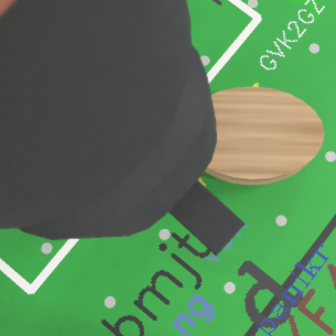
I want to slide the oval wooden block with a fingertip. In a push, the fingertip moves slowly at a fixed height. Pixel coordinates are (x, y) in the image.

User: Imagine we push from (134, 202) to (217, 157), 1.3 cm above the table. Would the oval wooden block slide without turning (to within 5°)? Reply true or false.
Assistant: true
